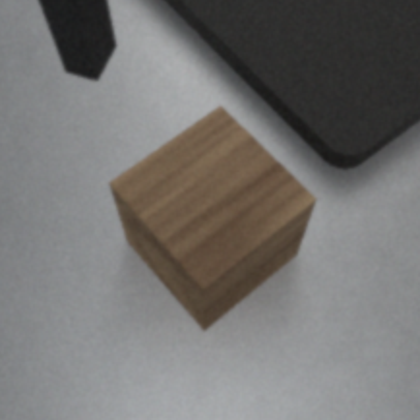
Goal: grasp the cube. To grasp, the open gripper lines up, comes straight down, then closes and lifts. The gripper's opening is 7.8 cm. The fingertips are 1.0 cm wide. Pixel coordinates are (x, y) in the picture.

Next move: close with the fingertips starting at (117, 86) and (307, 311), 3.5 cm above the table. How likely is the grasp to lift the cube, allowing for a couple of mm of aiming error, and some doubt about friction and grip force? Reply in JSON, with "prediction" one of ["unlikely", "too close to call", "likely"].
{"prediction": "too close to call"}
